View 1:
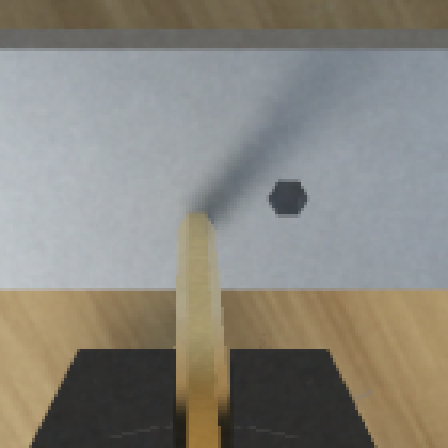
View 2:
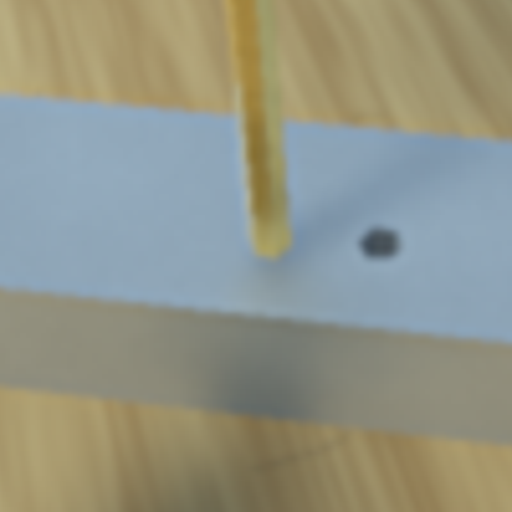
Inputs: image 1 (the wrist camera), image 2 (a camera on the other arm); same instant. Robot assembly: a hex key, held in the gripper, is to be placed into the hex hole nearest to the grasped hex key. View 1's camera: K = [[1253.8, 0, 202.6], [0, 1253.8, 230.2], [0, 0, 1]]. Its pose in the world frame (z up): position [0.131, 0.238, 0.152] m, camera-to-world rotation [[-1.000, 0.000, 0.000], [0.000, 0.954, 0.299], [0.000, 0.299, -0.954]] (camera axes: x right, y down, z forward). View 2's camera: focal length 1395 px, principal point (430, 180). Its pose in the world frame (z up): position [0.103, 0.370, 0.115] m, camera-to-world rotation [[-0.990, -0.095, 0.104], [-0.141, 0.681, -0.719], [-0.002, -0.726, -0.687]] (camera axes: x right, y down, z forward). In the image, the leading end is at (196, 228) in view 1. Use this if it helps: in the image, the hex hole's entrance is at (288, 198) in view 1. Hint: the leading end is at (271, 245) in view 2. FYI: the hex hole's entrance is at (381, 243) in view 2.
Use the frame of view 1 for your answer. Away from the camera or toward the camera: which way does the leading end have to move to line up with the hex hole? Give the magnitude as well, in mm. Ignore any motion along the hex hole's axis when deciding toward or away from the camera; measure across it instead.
Toward, 1.9 mm
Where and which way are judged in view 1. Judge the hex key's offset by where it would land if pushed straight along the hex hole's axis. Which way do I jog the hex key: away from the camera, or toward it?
toward
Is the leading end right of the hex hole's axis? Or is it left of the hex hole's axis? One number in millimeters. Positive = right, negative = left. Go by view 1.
-10.6
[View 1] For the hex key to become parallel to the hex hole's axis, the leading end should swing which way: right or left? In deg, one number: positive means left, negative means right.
-1
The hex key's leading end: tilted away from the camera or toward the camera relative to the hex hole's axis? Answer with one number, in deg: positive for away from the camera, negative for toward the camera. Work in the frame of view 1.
2
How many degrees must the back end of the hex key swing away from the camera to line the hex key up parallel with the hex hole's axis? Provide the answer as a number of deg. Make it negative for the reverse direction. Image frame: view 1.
2
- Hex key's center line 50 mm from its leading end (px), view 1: (201, 410)
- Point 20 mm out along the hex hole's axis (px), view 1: (301, 255)
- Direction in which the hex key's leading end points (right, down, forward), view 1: [-0.01, -0.27, 0.96]
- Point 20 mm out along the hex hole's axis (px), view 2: (375, 86)
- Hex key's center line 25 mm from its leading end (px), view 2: (253, 35)
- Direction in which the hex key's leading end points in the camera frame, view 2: [-0.01, 0.74, 0.67]
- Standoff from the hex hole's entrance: 1.4 mm
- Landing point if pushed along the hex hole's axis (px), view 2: (272, 255)
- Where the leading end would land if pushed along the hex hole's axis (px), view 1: (196, 224)
